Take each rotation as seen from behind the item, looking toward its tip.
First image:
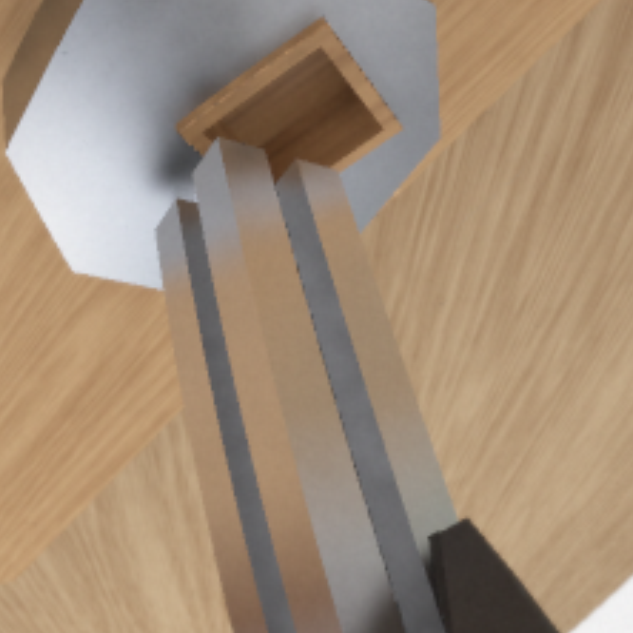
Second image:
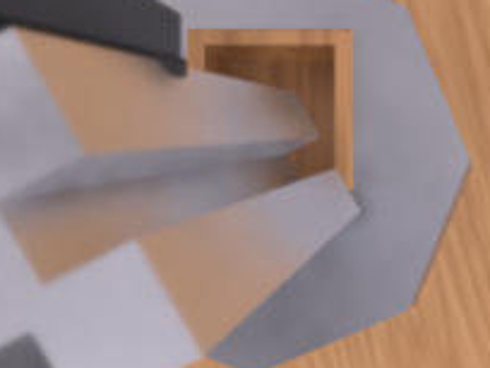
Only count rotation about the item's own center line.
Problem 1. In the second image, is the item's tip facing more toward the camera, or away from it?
Away
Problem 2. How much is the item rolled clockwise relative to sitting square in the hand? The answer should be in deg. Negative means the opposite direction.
-27
